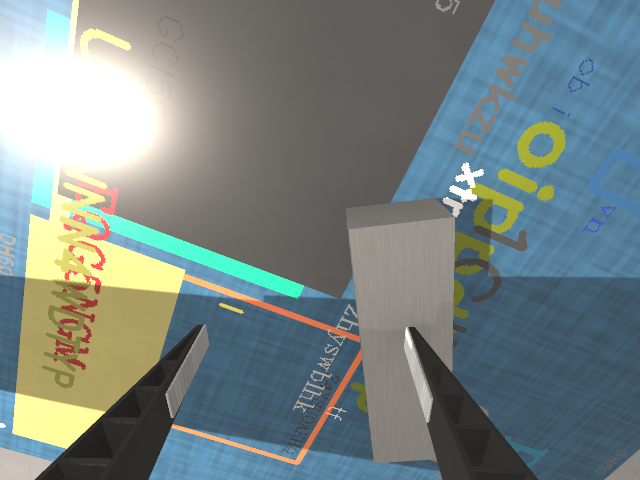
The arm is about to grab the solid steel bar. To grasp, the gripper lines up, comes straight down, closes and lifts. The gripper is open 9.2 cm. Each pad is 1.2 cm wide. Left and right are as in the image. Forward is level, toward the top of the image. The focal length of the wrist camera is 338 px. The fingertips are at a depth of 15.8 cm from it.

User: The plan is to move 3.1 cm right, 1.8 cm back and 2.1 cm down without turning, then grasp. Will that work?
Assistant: Yes

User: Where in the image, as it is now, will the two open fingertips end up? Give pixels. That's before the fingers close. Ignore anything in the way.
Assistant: (281, 337) and (451, 340)
